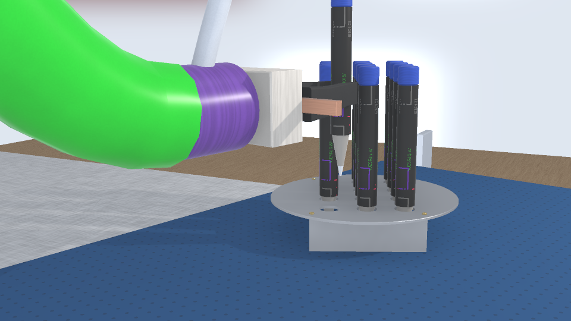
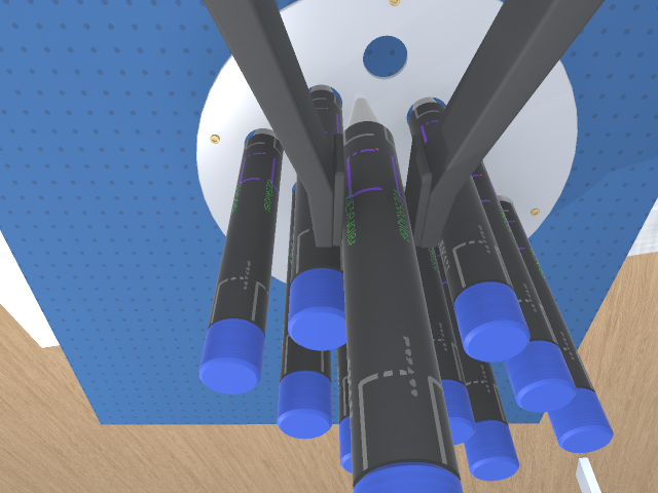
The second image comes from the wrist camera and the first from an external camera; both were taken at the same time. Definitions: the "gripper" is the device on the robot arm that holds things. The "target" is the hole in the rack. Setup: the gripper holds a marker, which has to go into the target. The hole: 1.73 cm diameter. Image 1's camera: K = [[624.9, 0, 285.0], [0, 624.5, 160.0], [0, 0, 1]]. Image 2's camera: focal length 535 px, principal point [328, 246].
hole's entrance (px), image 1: [329, 208]
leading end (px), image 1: [340, 175]
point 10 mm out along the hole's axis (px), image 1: [329, 197]
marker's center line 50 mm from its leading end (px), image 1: [340, 115]
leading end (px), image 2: [359, 93]
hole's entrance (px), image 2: [385, 58]
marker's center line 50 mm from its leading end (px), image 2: [369, 175]
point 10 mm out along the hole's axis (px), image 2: [387, 69]
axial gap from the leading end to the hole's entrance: 30.1 mm
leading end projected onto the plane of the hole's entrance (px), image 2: [355, 57]
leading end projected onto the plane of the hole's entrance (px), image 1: [340, 211]
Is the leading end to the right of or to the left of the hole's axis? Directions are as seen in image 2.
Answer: left
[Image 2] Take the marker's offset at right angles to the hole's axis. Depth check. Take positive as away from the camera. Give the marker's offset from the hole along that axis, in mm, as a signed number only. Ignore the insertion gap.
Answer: -2.7
